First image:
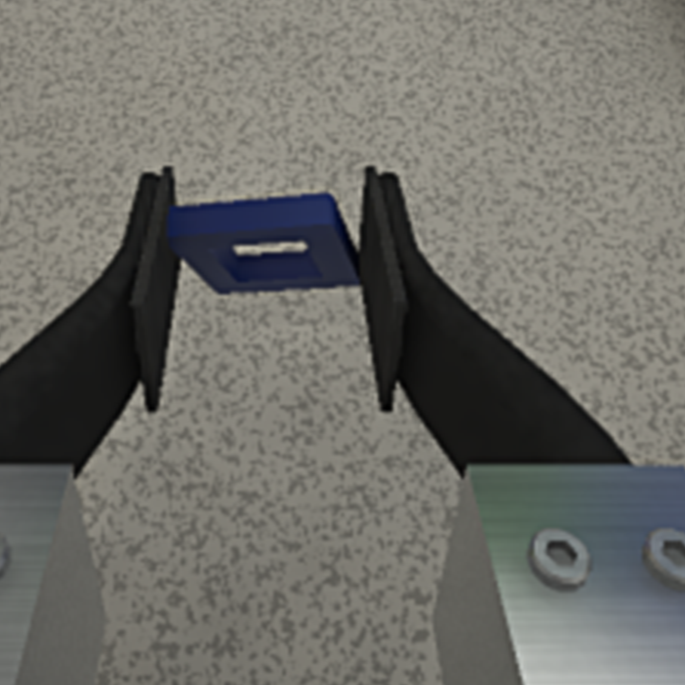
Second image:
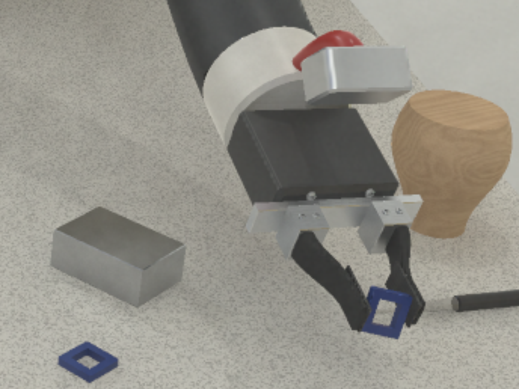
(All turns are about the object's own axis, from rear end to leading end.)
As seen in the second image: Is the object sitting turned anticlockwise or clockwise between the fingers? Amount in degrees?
Clockwise, 15°
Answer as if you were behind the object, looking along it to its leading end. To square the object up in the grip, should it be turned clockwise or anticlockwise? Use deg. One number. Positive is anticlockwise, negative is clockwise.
-15
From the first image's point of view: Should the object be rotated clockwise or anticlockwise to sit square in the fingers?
Clockwise
